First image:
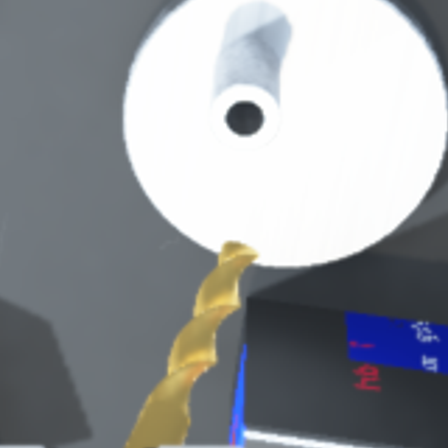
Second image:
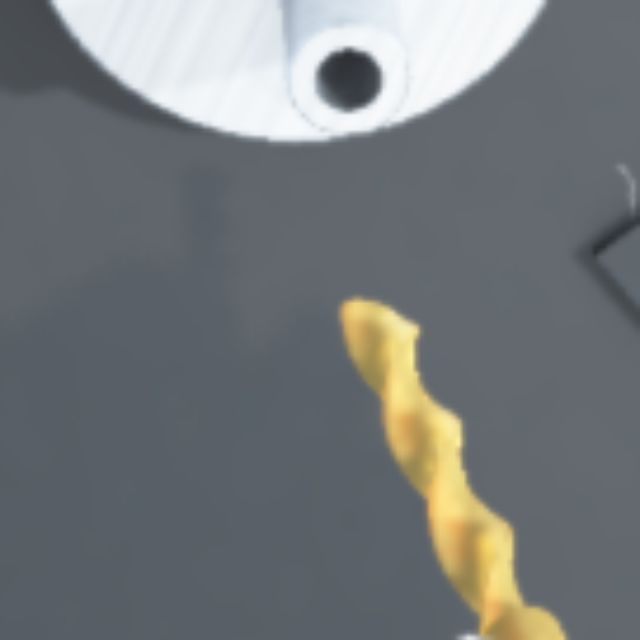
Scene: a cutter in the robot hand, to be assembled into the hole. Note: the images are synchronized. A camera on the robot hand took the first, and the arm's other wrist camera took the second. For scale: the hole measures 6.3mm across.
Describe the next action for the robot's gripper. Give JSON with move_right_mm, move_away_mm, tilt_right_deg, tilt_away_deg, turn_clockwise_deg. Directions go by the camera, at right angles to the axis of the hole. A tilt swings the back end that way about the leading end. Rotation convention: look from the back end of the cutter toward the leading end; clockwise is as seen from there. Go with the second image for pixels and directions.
{"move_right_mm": 0.4, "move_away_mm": -0.3, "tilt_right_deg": -10, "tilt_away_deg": -4, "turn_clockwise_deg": 0}
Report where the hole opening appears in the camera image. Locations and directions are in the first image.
x=244, y=118
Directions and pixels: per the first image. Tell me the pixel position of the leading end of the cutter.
x=241, y=250
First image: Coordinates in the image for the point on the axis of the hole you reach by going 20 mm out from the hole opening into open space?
x=242, y=173
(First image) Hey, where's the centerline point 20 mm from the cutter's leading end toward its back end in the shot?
x=206, y=327
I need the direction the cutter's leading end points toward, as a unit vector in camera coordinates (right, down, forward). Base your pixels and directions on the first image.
[0.30, -0.35, 0.89]
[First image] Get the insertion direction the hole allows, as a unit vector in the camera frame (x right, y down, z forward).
[0.12, -0.36, 0.93]
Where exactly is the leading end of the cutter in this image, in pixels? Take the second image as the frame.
x=371, y=316
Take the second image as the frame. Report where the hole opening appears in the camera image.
x=348, y=80
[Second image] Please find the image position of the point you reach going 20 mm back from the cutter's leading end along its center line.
x=438, y=463
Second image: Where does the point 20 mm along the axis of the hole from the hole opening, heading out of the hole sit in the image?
x=360, y=176
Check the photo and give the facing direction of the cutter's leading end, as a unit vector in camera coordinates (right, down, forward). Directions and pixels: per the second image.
[-0.29, -0.42, 0.86]
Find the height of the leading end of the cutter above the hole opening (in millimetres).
43.9 mm
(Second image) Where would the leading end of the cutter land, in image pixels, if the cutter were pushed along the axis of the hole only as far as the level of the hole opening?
x=344, y=83
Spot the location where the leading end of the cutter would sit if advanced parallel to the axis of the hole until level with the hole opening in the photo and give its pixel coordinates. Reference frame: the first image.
x=246, y=116
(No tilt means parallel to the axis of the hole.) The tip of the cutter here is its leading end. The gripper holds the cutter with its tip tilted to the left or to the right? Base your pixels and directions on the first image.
The tip is tilted to the right.
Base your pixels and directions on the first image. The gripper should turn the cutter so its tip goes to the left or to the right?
So the tip goes to the left.
